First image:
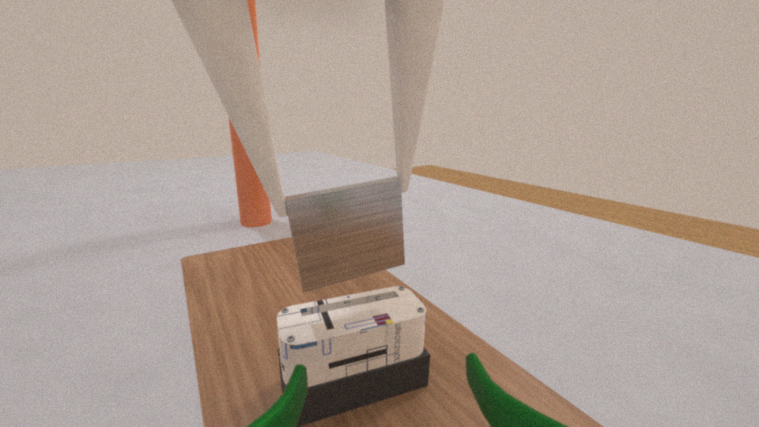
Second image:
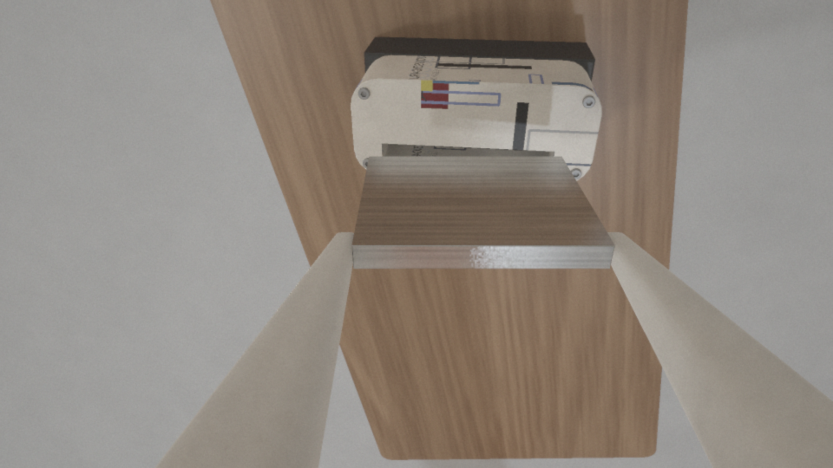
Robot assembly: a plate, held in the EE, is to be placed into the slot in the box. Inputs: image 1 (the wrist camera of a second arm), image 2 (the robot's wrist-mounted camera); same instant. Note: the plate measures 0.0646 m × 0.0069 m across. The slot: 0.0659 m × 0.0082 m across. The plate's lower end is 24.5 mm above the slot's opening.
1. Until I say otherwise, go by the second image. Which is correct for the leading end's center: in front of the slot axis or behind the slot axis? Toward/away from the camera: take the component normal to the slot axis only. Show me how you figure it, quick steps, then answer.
The second image: leading end at [464, 165], slot at [466, 157]
The first image: leading end at [355, 275], slot at [351, 302]
Let g be the gap along the axis, d the offset away from the second image's camera, and s the offset to the right in the second image
s ≈ -0.2 mm
In the second image it looks 2.9 mm out along the axis: 0.44 g + 0.9 d = 2.9
In the first image it looks 16.2 mm out along the axis: 0.84 g + 0.52 d - 0.13 s = 16.2
Solving: g = 24.8 mm, d = -8.9 mm
=> In front

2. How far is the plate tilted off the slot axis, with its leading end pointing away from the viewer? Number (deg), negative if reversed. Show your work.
If it were straight, the plate would be seen about 27° from end-on
It's seen about 24° from end-on
Its back end leans 27 - 24 = 3° toward the viewer, so its leading end points away from the viewer
=> 3

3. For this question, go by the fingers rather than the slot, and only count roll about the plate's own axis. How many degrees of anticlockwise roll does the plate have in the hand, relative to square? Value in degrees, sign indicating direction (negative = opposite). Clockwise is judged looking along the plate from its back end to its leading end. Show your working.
Across its leading end, its midline runs from [369, 165] to [560, 165]
Square in the fingers, that would run from [369, 165] to [560, 165]
So it's rolled about 0°
=> 0

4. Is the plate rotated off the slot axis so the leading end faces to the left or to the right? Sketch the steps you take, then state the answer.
Leading end at [464, 165]
50 mm back along its center line: [479, 243]
If it were straight, that would be at [456, 251]
The difference has a component of 22.2 px to the right
At about 3.85 px/mm, that's 22.2 / 3.85 = 5.8 mm
Its back end leans asin(5.8 / 50) = 7° that way, so its leading end points to the left
=> Left
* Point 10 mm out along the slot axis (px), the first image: [351, 289]
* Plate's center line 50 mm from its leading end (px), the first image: [346, 199]
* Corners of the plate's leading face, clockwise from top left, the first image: [301, 286], [400, 259], [405, 264], [303, 292]
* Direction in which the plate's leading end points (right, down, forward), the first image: [0.07, 0.92, 0.38]
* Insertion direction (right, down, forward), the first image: [-0.02, 0.96, 0.29]
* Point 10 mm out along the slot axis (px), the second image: [465, 168]
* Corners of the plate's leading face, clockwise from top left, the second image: [369, 156], [561, 156], [558, 174], [370, 174]
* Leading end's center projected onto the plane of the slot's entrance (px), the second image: [467, 136]
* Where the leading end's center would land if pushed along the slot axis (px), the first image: [355, 309]
